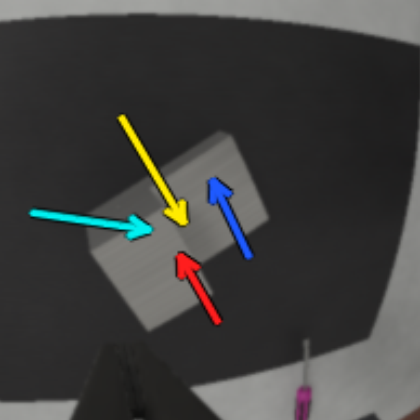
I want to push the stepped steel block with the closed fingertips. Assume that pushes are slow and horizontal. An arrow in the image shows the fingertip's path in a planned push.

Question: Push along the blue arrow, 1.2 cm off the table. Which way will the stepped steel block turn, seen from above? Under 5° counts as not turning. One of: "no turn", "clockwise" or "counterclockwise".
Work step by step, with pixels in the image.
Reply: The push goes from [248, 255] to [213, 181].
In the image, it goes mostly up.
The center of mass is at [167, 235]. Projected to the push's height, it's at [165, 231].
The push's line passes right of the center of mass.
Pushing up, right of the center of mass, turns it counterclockwise.
Answer: counterclockwise
